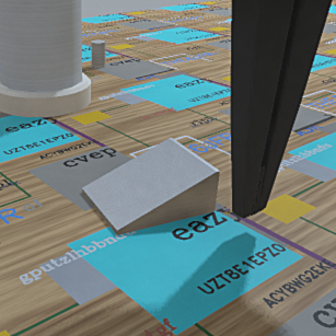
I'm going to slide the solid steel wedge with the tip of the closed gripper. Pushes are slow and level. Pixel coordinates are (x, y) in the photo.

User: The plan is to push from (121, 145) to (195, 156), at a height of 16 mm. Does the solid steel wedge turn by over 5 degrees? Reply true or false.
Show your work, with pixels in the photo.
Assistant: In the photo, it goes mostly right.
The center of mass is at (158, 185). Projected to the push's height, it's at (159, 175).
The push's line passes above the center of mass.
Pushing right, above the center of mass, turns it clockwise.
Answer: true
